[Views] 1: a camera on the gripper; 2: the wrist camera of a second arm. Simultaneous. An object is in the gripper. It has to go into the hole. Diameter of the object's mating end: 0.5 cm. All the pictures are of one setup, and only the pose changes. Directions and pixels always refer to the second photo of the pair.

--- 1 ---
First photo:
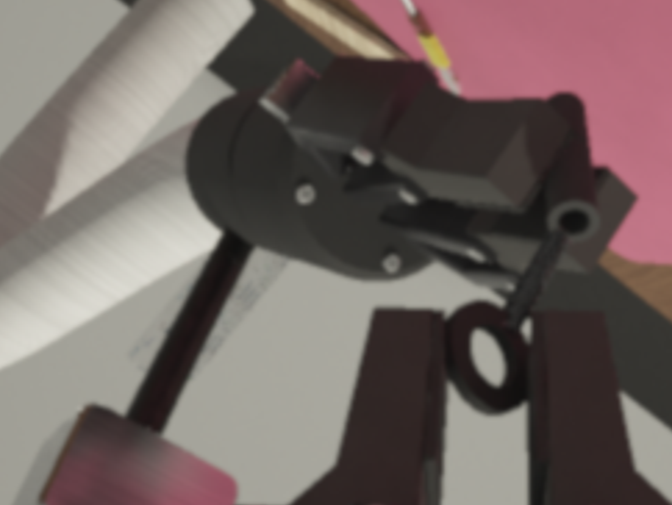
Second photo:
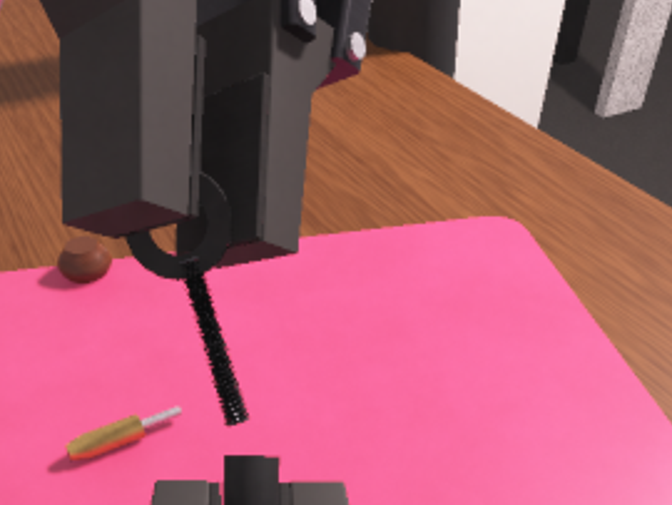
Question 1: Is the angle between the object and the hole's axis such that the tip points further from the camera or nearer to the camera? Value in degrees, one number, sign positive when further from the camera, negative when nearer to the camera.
+12

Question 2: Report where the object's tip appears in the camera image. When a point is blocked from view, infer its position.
[237, 422]

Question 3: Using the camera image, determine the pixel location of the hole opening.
[251, 456]

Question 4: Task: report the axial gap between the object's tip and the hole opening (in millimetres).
6

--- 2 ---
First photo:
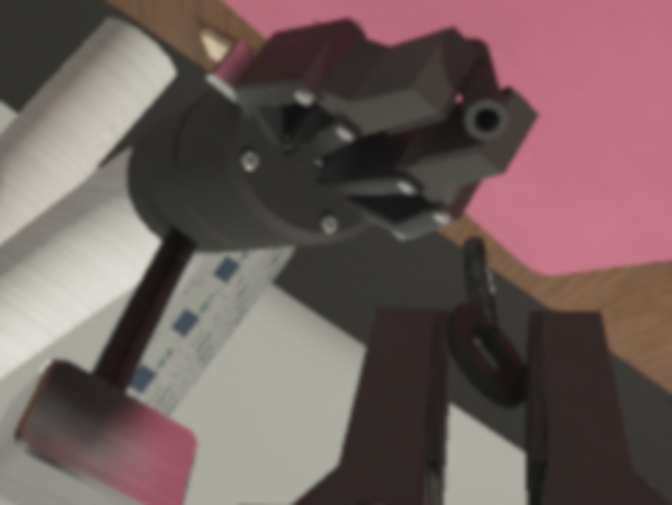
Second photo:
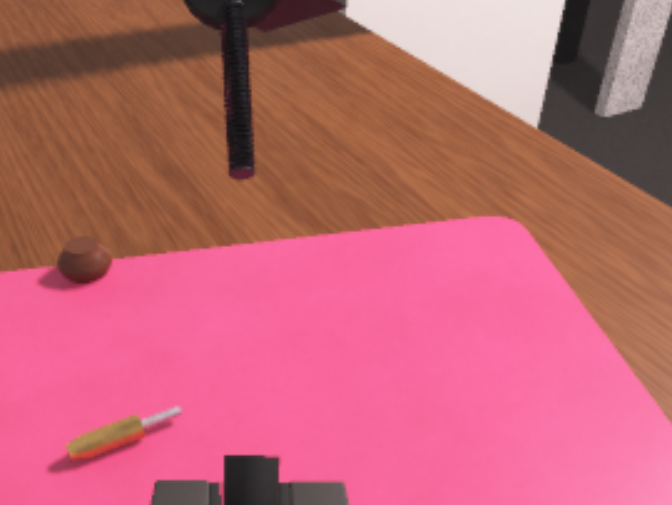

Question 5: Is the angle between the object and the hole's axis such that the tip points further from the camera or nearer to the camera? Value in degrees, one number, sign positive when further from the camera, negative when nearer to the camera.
-2

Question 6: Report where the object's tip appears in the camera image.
[242, 174]

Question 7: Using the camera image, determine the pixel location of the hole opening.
[251, 456]

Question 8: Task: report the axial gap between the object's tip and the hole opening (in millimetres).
50

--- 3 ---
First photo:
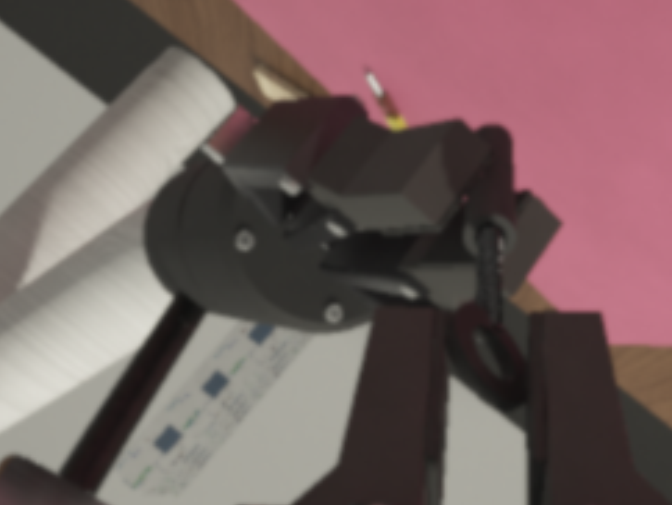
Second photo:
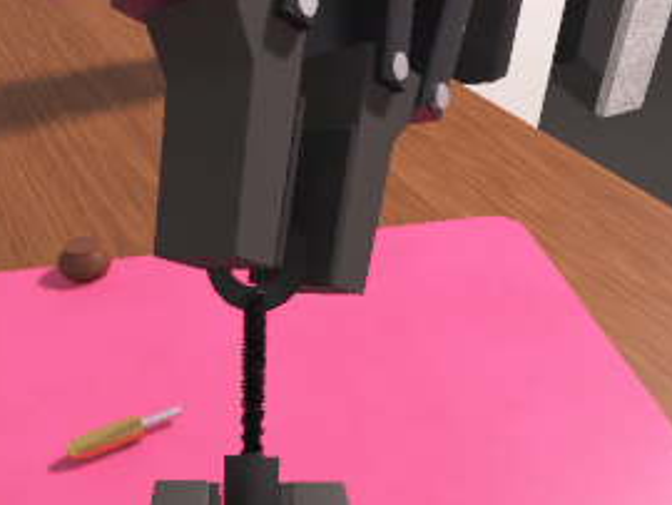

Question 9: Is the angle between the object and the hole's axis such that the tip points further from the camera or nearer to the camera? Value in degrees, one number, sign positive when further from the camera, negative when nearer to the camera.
0

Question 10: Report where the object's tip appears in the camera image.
[251, 455]

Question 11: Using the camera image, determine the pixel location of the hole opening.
[251, 456]

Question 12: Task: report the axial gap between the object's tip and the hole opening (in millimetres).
0

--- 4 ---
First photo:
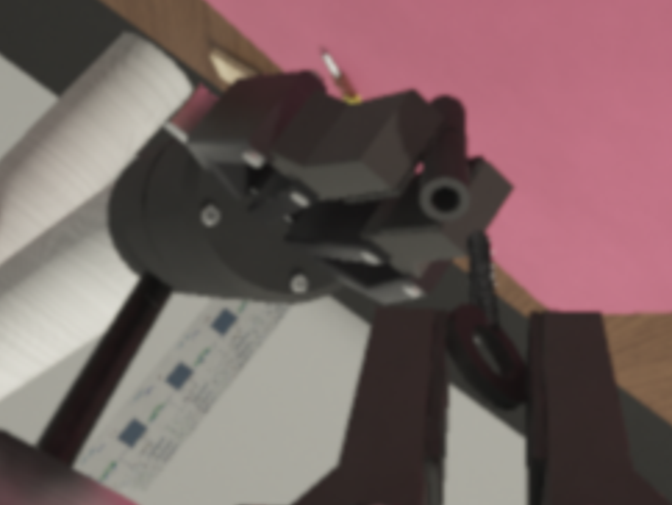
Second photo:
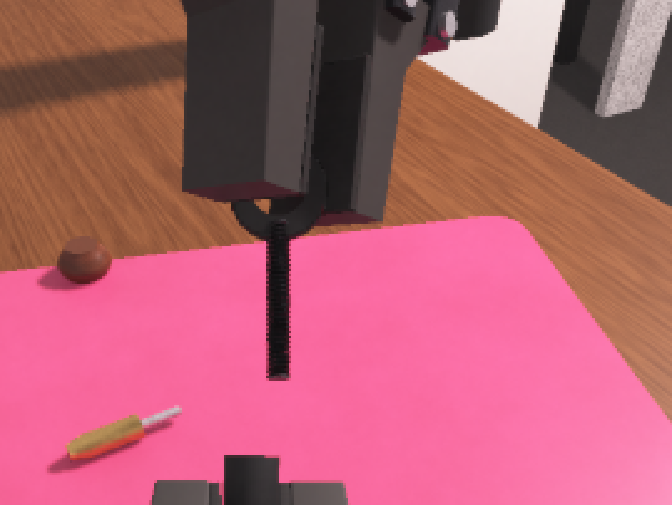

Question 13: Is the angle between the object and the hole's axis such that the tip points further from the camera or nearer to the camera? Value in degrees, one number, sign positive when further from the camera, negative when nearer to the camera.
-2

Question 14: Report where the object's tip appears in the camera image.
[278, 379]

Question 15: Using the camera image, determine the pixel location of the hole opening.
[251, 456]

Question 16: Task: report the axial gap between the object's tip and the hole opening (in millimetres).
15
